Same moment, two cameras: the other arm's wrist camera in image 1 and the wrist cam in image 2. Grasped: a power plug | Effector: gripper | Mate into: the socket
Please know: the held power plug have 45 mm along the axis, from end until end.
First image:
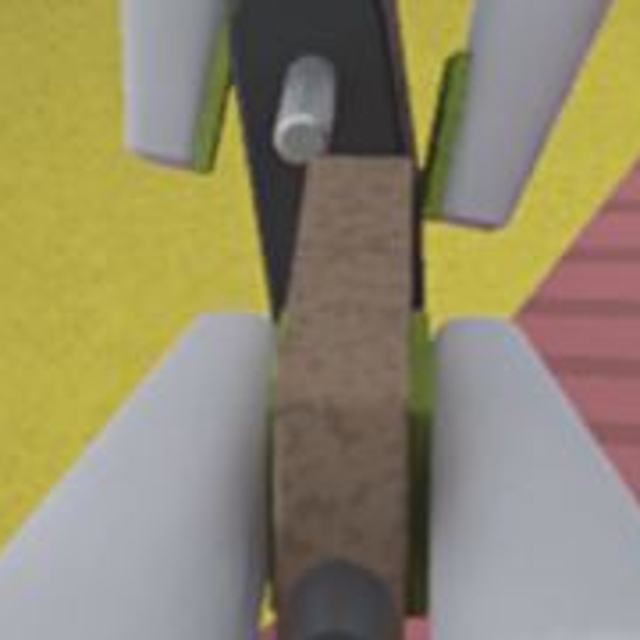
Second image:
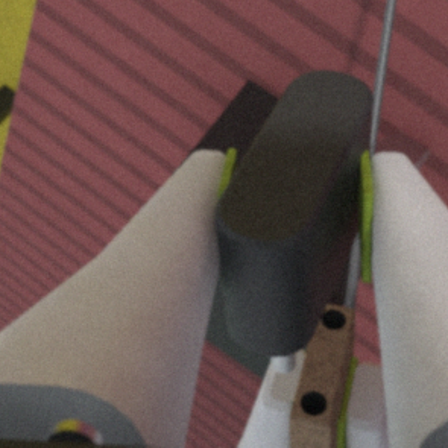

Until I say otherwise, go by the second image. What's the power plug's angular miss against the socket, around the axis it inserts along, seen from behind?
8 degrees clockwise
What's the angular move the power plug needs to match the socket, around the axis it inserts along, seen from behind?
8 degrees counterclockwise
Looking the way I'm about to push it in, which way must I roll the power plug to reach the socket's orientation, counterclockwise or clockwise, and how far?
Counterclockwise, 8°.
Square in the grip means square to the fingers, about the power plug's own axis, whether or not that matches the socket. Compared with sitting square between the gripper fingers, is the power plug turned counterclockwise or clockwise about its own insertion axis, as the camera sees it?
Clockwise
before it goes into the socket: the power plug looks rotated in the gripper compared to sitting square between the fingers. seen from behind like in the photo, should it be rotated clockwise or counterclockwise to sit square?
counterclockwise
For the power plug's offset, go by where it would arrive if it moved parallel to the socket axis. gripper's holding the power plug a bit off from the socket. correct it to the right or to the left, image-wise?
to the right
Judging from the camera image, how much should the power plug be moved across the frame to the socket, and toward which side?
4.0 mm toward the right
